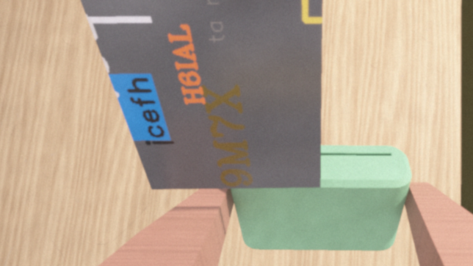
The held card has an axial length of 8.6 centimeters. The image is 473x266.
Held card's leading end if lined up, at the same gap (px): (317, 144)
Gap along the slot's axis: 4.4 mm
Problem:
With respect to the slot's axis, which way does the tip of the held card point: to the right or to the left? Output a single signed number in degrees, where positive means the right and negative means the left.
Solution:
-1
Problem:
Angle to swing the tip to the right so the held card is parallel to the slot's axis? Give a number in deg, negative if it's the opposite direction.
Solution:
+1
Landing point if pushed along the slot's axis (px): (238, 197)
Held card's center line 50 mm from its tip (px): (206, 23)
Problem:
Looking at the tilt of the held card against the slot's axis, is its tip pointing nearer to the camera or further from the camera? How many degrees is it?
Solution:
Nearer, 6°
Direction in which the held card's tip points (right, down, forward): [0.01, 0.77, 0.63]
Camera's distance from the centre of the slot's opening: 13.4 cm
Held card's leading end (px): (236, 188)
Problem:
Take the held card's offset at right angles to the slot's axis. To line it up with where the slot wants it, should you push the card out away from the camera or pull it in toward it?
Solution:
Push out
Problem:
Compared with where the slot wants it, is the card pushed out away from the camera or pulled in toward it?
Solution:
Pulled in
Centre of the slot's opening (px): (317, 153)
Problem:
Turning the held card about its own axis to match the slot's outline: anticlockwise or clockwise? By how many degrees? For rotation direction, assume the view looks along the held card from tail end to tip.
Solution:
Clockwise, 2°
